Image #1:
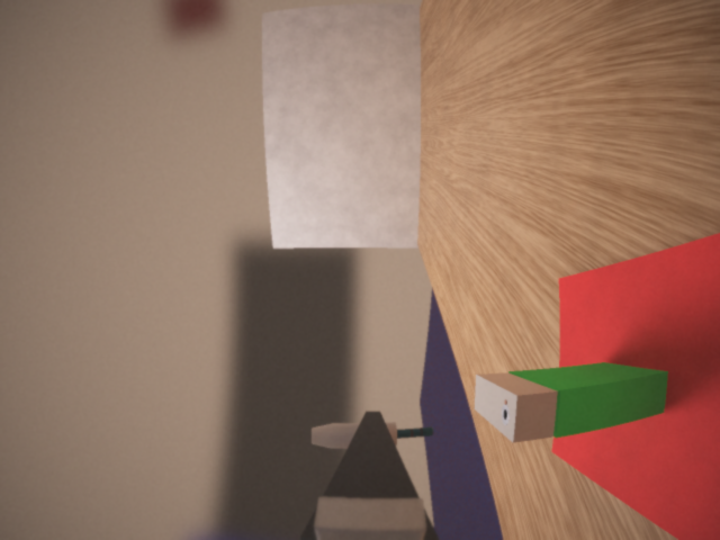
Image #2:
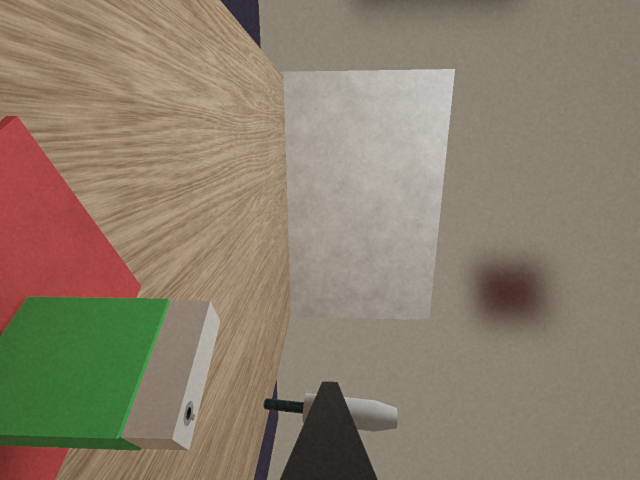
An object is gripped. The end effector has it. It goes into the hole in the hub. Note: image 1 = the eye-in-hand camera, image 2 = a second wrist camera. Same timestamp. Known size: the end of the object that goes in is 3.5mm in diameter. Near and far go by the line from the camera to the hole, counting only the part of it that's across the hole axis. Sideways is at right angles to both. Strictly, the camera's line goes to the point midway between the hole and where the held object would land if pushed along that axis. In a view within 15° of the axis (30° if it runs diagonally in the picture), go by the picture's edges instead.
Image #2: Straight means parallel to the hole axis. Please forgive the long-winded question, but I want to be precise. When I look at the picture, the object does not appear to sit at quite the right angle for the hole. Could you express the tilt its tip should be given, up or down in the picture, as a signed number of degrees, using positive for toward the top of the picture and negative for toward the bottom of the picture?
-4°

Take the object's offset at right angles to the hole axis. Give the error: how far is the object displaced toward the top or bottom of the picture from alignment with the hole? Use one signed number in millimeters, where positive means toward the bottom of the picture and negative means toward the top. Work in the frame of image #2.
-4 mm

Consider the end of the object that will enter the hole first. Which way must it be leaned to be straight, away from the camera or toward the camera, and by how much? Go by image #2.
Toward the camera, 3°

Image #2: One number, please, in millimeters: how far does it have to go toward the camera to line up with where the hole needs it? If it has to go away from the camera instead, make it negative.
-5 mm

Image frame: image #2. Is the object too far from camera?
No

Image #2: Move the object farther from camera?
Yes
